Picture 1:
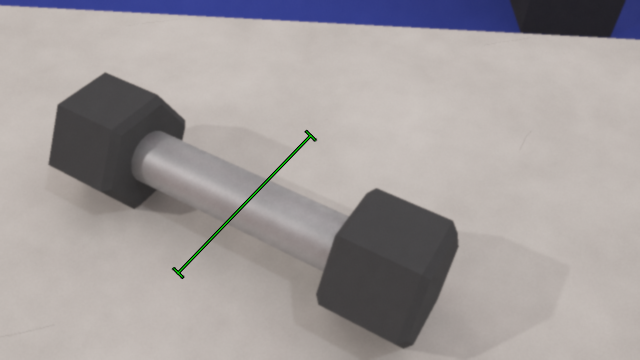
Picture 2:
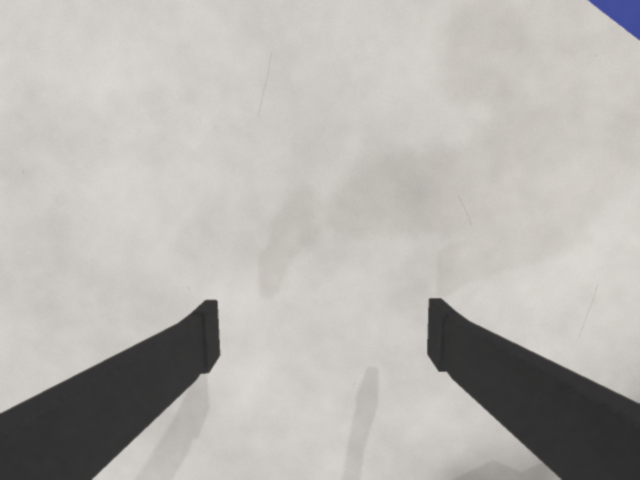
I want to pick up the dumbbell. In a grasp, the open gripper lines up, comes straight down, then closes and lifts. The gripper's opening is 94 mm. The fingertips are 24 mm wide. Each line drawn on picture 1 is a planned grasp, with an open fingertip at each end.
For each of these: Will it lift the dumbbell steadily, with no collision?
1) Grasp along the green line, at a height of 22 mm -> Yes.
